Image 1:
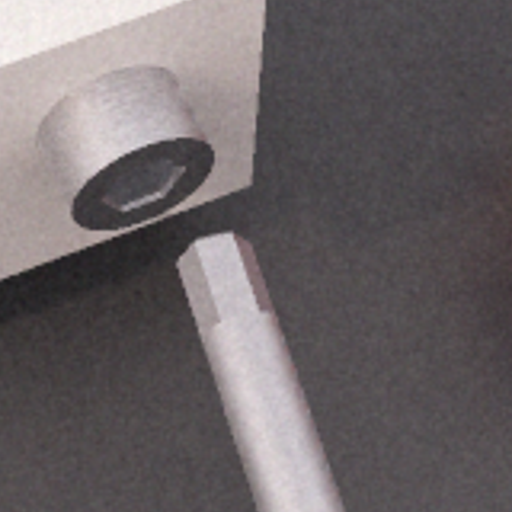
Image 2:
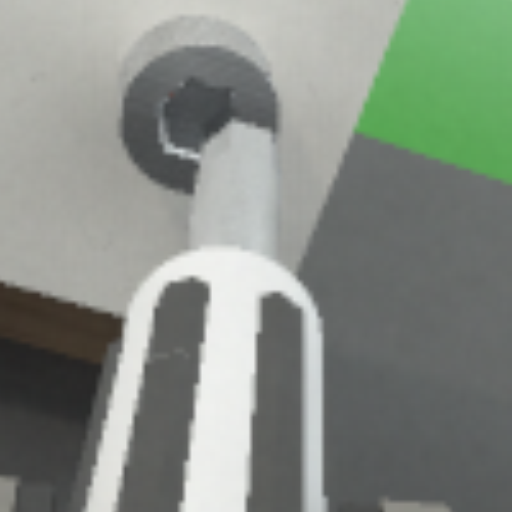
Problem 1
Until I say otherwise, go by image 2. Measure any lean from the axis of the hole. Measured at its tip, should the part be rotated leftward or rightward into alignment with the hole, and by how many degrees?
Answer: Leftward, 6°
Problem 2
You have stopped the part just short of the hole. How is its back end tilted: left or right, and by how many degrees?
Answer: Left, 6°
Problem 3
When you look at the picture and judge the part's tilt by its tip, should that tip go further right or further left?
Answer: The tip should go further left.
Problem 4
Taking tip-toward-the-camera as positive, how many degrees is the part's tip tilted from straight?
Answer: -4 degrees
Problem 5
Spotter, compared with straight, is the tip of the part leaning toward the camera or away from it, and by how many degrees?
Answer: Away from the camera, 4°
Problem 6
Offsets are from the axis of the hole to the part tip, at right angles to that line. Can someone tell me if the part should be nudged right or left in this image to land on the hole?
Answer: It should be nudged left.
